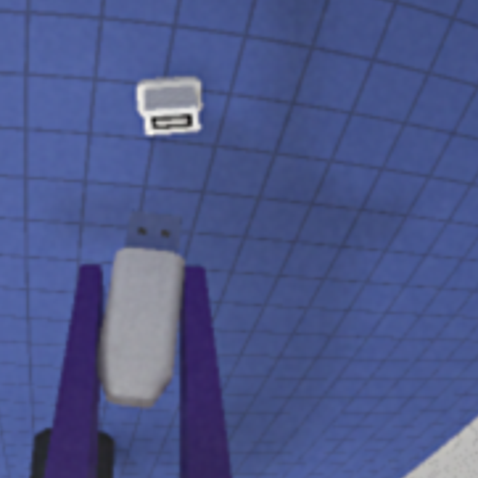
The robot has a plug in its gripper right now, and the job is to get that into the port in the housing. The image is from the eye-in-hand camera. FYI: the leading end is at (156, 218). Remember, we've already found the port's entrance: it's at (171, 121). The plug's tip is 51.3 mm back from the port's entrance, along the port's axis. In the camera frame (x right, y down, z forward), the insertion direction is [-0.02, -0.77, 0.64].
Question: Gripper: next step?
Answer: Swing the plug's tail end 9° right and 8° closer to the camera, pivoting on its leading end. Turn it 6° counterclockwise, as seen from its tail end. Move the plug 0.60 cm right and 0.94 cm farther from the camera. Then guide it straight in.
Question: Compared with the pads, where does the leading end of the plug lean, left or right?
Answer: Right
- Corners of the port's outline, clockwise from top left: (150, 116), (192, 113), (192, 127), (151, 130)
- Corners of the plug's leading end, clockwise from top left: (130, 209), (182, 215), (181, 226), (131, 221)
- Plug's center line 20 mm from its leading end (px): (145, 292)
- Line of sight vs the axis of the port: 35°
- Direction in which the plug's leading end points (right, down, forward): [0.13, -0.85, 0.51]
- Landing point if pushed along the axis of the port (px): (150, 97)
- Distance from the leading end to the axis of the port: 1.11 cm
